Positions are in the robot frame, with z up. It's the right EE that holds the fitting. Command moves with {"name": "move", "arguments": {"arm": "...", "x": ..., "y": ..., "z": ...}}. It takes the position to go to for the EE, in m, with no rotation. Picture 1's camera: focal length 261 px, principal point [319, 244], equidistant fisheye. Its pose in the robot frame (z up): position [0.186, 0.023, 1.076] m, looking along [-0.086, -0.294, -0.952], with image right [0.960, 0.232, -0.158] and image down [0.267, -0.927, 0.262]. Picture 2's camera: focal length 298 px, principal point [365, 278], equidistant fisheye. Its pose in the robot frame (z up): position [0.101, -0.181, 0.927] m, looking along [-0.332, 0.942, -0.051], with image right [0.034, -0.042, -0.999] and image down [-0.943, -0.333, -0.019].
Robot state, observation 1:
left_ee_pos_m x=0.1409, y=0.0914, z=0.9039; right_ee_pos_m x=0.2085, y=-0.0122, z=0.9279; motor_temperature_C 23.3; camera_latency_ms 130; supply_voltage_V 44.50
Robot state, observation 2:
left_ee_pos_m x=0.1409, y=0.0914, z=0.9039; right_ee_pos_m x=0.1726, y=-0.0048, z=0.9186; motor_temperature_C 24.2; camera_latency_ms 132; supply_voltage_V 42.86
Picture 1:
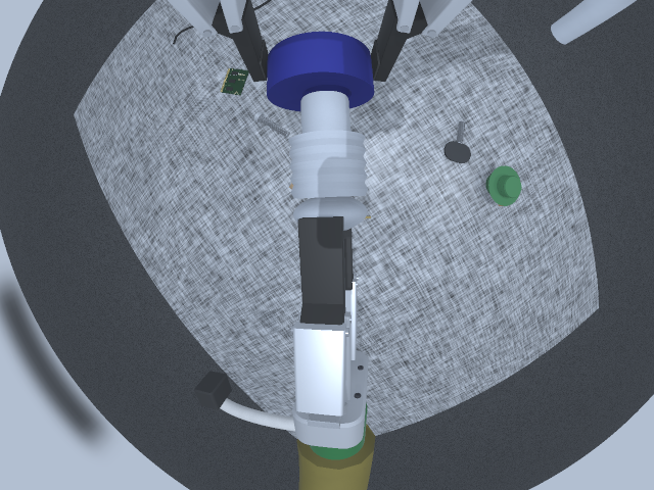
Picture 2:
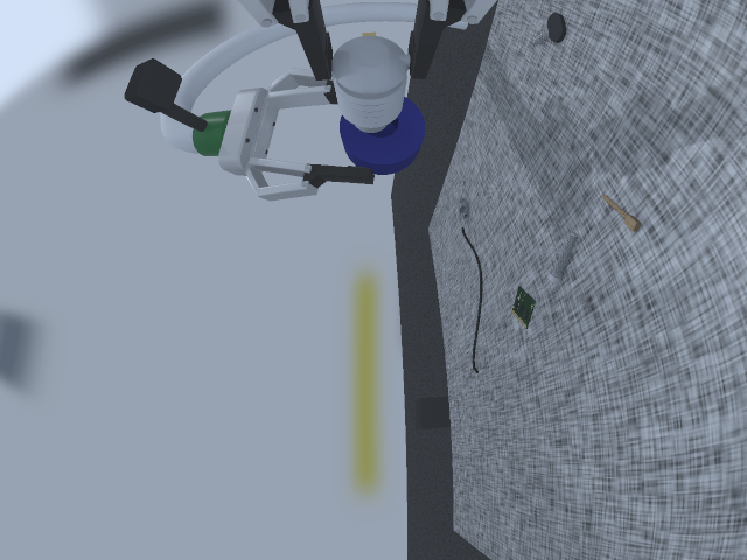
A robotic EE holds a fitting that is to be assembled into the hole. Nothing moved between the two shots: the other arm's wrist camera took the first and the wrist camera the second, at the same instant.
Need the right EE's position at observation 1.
x=0.2085, y=-0.0122, z=0.9279
